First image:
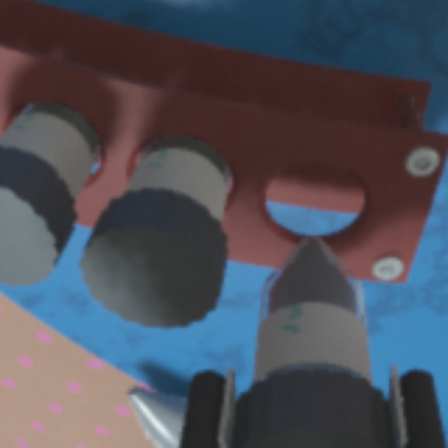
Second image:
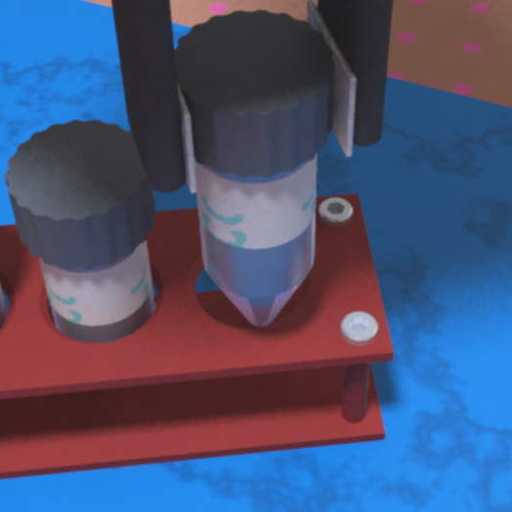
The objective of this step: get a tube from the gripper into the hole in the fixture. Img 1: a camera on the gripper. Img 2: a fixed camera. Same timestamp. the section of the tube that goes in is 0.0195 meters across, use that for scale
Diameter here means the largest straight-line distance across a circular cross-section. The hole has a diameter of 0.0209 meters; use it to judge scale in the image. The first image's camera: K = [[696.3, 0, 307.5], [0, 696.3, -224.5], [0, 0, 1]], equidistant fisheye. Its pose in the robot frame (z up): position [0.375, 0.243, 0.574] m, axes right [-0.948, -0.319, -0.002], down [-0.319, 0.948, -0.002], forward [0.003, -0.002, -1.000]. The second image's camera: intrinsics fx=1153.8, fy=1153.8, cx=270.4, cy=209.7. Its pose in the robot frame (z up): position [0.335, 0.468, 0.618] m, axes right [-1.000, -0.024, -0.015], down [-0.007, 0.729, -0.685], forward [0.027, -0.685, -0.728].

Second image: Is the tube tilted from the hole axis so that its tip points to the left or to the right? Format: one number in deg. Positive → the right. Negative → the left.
0

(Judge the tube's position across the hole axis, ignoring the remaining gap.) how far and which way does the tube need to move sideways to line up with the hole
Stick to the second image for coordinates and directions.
1.9 mm left

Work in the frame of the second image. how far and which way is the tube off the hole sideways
1.9 mm right

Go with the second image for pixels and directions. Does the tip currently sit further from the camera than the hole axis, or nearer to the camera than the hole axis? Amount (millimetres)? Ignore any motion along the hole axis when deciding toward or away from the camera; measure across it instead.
9.8 mm nearer

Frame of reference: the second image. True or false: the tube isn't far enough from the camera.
True
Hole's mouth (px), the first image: (315, 204)
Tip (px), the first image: (311, 244)
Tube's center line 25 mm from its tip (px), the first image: (312, 321)
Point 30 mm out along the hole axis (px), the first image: (316, 296)
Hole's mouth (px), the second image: (248, 280)
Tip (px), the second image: (260, 316)
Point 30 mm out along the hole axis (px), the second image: (244, 170)
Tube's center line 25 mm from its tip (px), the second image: (257, 224)
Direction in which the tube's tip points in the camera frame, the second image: [0.01, 0.68, 0.73]
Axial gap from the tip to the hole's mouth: 1.5 mm
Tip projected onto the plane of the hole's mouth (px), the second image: (260, 320)
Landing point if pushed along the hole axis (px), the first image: (311, 240)
